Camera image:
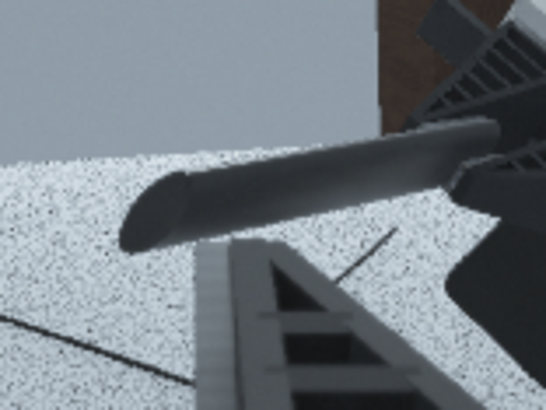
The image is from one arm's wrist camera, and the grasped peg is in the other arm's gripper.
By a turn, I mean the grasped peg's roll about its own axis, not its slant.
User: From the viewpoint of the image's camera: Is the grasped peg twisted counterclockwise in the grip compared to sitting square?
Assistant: No

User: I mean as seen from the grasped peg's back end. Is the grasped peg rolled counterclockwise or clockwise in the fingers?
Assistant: Counterclockwise

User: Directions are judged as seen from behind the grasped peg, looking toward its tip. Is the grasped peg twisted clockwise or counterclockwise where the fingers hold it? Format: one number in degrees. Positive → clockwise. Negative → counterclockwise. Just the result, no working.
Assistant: -15
